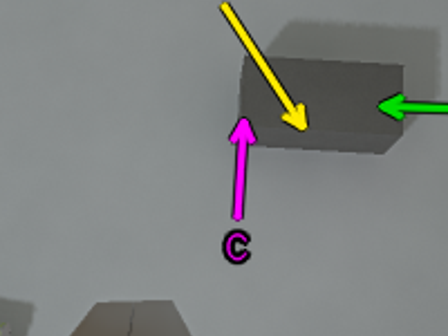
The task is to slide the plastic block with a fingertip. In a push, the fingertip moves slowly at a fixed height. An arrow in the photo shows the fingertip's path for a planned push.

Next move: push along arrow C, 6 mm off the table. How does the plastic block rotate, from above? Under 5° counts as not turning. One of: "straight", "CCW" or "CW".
CW
